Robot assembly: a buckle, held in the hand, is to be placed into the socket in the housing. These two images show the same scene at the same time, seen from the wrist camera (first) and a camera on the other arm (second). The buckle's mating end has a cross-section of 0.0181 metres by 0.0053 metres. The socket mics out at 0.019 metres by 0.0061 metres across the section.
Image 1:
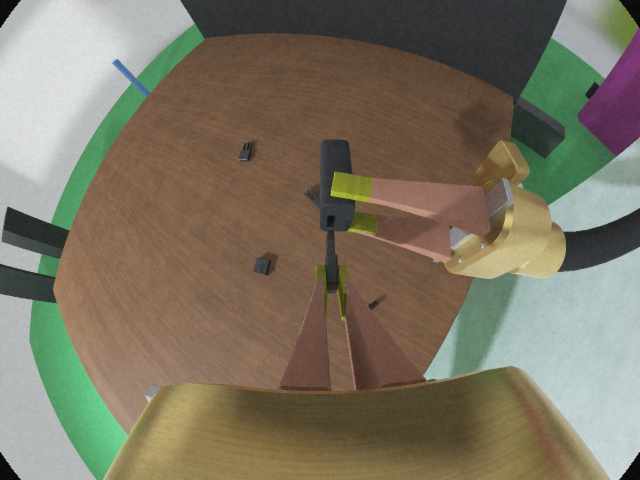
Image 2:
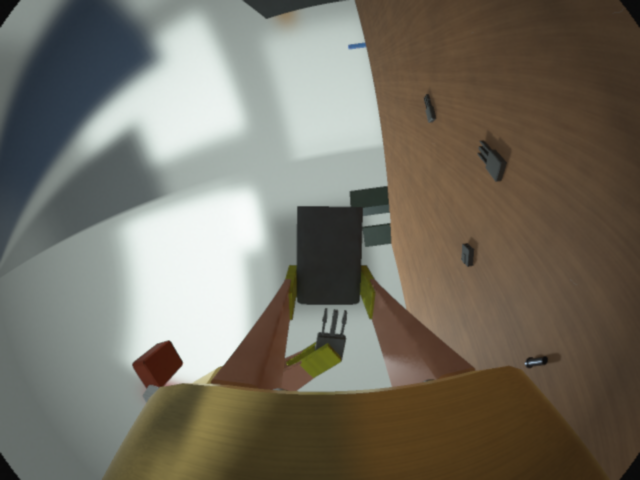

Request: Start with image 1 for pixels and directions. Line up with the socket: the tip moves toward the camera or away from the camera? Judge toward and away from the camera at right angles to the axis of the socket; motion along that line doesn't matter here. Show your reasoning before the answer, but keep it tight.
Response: Image 1: tip at [329, 235], socket at [331, 221]
Image 2: tip at [336, 310], socket at [332, 297]
Let g be the gap along the axis, d the offset away from image 1's camera, and s the offset to the right in image 1
s ≈ -1.0 mm
In image 1 it looks 10.5 mm out along the axis: 0.89 g + 0.46 d = 10.5
In image 2 it looks 3.2 mm across the axis (right is positive): 1.0 d + 0.01 s = 3.2
Solving: g = 10.1 mm, d = 3.2 mm
=> toward

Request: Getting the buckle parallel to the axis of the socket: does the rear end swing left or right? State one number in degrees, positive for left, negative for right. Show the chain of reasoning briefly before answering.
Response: Tip at [329, 235]
30 mm back along its center line: [331, 272]
If it were straight, that would be at [330, 274]
The difference has a component of 0.6 px right
At about 1.43 px/mm, that's 0.6 / 1.43 = 0.4 mm
Its rear end leans asin(0.4 / 30) = 1° that way, so its tip points left
=> +1

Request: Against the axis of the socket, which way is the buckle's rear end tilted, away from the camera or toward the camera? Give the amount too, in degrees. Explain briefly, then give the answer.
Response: If it were straight, the buckle would be seen about 66° from end-on
It's seen about 59° from end-on
Its rear end leans 66 - 59 = 7° toward the camera, so its tip points away from the camera
=> toward, 7°

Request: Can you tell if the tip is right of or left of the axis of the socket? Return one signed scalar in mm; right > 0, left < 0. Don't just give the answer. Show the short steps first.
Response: Tip at [329, 235], socket at [331, 221]
Gap along the axis ≈ 10.2 mm
Pushed straight in, it lands at [329, 223]
Its miss has a component of 1.3 px left
Scale that way ≈ 1.31 px/mm
Offset = 1.3 / 1.31 = 1.0 mm
=> -1.0

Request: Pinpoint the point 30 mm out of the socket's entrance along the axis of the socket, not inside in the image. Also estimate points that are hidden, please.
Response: [331, 259]

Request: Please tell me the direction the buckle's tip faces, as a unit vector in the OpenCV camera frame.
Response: [-0.01, -0.87, 0.50]

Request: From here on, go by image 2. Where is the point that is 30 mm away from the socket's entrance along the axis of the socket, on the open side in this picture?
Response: [331, 334]

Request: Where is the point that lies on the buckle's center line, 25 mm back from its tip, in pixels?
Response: [331, 339]

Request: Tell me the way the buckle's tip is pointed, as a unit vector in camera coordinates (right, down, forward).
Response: [0.13, -0.99, -0.07]

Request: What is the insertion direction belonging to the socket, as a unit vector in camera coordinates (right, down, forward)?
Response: [0.01, -1.00, -0.08]

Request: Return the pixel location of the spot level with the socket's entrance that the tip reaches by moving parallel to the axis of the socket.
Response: [336, 297]
